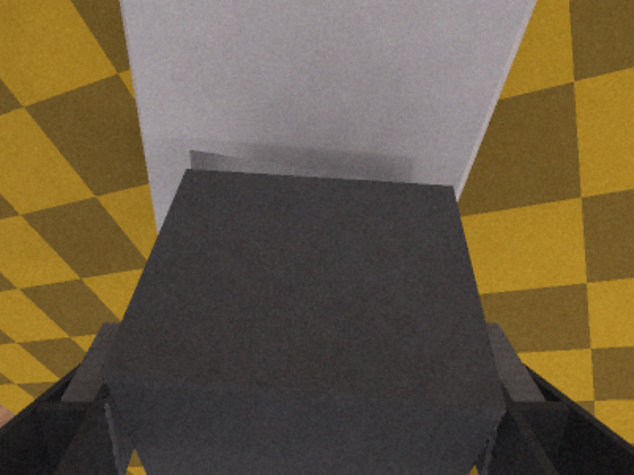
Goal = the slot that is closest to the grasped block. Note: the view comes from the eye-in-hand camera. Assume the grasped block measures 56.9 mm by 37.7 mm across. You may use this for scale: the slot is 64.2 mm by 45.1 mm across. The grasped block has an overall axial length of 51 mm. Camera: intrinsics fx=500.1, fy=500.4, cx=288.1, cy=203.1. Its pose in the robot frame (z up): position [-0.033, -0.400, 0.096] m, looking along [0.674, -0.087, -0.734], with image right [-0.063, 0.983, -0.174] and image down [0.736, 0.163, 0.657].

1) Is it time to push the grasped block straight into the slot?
Not yet. Tilt the grasped block's rear end 4 degrees to the left, pivoting on its leading end. Twist it 4 degrees clockwise, as seen from its rear end. Shift the grasped block 3 mm to the left and 15 mm away from the viewer. Then push it straight in.

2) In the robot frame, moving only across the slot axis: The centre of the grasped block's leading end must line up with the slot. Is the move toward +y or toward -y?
-y

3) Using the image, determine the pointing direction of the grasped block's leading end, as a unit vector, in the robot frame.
[0.02, -0.07, -1.00]

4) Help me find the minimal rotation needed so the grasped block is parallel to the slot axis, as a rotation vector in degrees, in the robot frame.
[4, 1, 0]

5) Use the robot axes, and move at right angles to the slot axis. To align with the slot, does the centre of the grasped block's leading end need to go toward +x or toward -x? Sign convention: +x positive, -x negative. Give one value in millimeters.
15
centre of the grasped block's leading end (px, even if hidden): (314, 237)
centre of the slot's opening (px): (303, 231)
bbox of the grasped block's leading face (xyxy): [191, 169, 447, 294]
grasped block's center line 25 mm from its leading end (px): (306, 324)
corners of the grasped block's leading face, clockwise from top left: (191, 169), (447, 186), (417, 294), (208, 277)
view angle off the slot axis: 45 degrees
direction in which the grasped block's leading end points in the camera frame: [0.10, -0.65, 0.75]
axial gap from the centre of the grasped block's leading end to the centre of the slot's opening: 16 mm
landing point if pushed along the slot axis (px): (322, 193)
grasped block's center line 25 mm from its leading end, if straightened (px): (297, 324)
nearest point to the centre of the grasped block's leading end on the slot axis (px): (294, 275)
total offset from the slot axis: 16 mm
